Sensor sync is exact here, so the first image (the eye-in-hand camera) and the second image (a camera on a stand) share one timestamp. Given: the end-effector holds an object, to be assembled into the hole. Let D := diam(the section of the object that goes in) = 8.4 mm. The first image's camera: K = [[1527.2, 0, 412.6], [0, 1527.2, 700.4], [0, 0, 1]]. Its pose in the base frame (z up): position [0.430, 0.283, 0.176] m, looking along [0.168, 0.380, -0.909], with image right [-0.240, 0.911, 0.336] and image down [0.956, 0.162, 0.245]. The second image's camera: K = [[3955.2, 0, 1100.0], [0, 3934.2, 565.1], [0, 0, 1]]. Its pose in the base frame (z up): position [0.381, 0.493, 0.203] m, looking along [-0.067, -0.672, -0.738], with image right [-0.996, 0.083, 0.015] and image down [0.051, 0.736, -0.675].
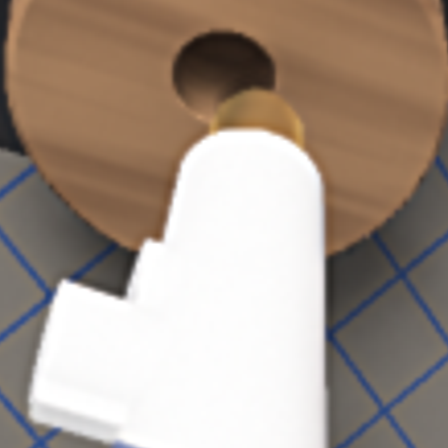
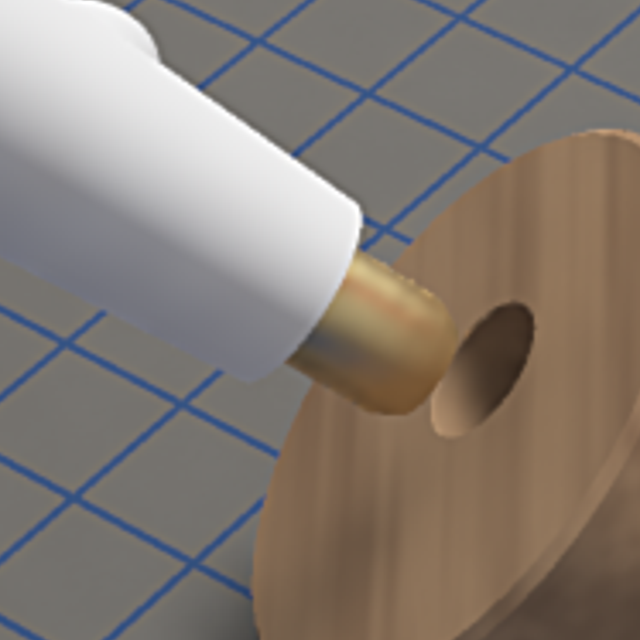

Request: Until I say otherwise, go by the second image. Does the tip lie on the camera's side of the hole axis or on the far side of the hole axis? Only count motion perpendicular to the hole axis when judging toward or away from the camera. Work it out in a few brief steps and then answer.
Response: The second image: tip at (426, 369), hole at (482, 369)
The first image: tip at (259, 119), hole at (224, 79)
Let g be the gap along the axis, d the offset away from the second image's camera, and s the offset downward in the second image
s ≈ 1.9 mm
In the second image it looks 2.9 mm out along the axis: 0.89 g + 0.45 d = 2.9
In the first image it looks 3.1 mm across the axis (right is positive): -0.95 d + 0.31 s = 3.1
Solving: g = 4.6 mm, d = -2.6 mm
Final answer: camera's side
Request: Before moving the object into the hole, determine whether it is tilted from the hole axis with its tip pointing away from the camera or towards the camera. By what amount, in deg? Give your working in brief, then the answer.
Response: Tip at (426, 369)
20 mm back along its center line: (153, 203)
If it were straight, that would be at (166, 205)
The difference has a component of 14.0 px away from the camera
At about 6.44 px/mm, that's 14.0 / 6.44 = 2.2 mm
Its tail end leans asin(2.2 / 20) = 6° that way, so its tip points towards the camera
Final answer: towards, 6°
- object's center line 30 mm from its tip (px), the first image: (232, 359)
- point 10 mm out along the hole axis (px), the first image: (226, 146)
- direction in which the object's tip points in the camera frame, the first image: [0.02, -0.86, 0.52]
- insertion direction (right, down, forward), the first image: [-0.08, -0.83, 0.55]
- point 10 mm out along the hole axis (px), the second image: (359, 290)
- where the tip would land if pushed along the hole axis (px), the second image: (481, 404)
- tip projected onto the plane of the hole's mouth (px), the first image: (257, 89)
